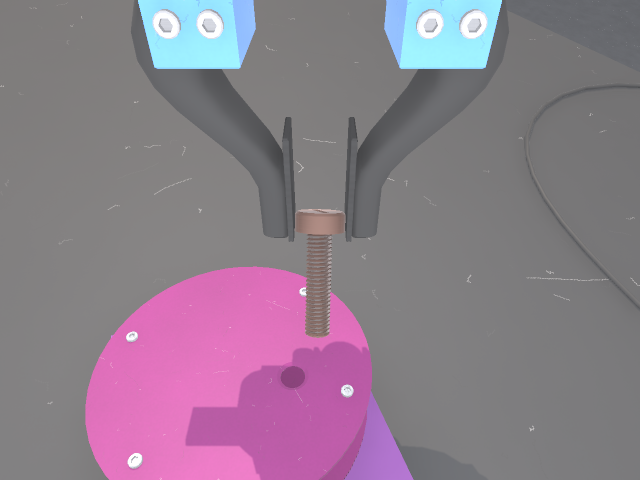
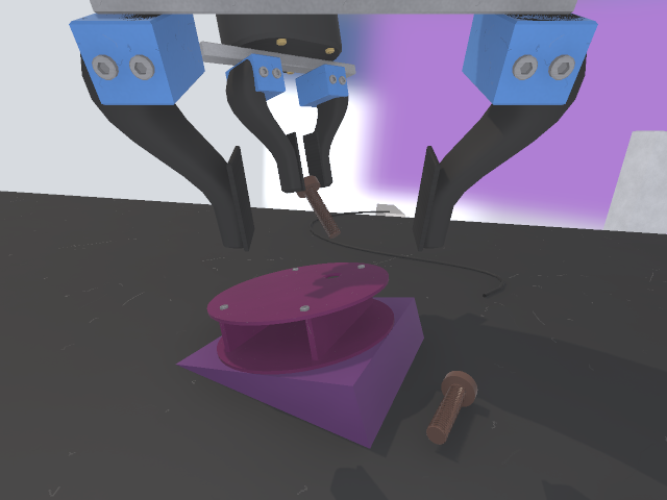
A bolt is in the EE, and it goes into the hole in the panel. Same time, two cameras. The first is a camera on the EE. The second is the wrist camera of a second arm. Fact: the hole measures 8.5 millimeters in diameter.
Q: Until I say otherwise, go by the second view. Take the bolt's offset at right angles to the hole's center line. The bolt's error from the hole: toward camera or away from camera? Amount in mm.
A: Away from camera, 6.8 mm.
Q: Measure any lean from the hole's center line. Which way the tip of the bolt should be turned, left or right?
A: It should be turned to the left.
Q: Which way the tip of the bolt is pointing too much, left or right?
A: It points too much to the right.
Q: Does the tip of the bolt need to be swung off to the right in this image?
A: No.
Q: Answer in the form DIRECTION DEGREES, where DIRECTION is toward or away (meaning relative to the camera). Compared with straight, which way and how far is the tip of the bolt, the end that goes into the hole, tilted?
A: toward 25
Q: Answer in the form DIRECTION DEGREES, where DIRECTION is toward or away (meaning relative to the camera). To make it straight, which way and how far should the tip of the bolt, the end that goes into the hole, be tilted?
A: away 25
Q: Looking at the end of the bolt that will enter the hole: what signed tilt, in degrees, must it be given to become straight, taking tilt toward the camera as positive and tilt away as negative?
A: -25°
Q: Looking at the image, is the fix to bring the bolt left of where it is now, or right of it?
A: The fix is to bring it left.
